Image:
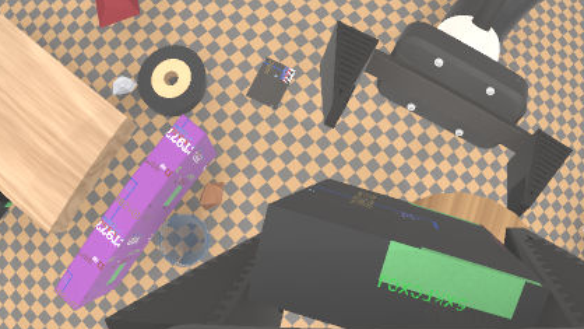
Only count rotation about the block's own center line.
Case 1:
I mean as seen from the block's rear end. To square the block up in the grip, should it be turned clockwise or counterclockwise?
Counterclockwise
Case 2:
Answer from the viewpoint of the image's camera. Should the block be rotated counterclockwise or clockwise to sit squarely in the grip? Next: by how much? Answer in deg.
16.7 degrees counterclockwise
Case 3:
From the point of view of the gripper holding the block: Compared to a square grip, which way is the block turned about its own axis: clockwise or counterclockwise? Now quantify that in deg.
16.7 degrees clockwise
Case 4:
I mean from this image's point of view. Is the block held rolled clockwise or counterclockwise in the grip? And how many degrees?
16.7 degrees clockwise
